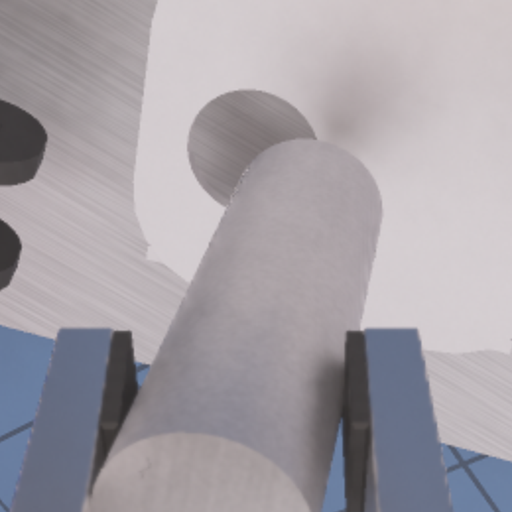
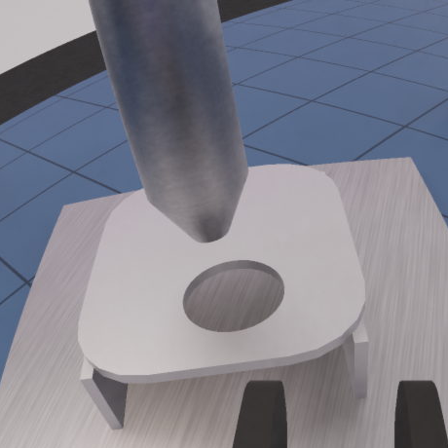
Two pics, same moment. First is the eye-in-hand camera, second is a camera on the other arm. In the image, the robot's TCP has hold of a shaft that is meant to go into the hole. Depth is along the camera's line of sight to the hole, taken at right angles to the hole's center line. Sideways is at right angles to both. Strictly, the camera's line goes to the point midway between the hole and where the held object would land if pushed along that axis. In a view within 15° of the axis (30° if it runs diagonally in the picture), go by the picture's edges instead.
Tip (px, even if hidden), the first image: (319, 175)
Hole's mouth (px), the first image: (253, 154)
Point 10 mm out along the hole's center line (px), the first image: (240, 179)
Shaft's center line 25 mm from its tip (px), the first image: (297, 241)
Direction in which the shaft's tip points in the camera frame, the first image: [0.15, -0.52, 0.84]
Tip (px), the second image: (210, 231)
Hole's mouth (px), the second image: (233, 293)
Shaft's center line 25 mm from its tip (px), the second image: (185, 134)
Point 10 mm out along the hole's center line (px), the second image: (225, 259)
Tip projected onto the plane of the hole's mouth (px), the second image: (217, 260)
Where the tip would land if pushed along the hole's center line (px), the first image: (328, 153)

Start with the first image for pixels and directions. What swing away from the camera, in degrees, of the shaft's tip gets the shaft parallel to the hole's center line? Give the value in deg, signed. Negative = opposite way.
-3

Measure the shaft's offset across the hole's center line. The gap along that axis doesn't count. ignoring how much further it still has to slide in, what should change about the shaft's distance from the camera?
make it farther

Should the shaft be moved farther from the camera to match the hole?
Yes

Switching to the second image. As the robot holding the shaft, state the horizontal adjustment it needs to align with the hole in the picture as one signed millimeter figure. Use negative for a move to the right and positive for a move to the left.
-1.9 mm
